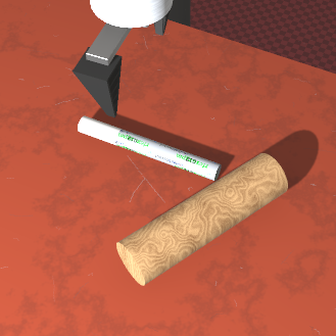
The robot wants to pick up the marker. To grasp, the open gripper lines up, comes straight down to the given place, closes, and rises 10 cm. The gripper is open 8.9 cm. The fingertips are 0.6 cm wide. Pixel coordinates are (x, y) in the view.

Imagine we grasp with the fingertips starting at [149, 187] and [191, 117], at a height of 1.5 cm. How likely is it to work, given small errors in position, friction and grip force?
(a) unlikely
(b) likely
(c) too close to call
a
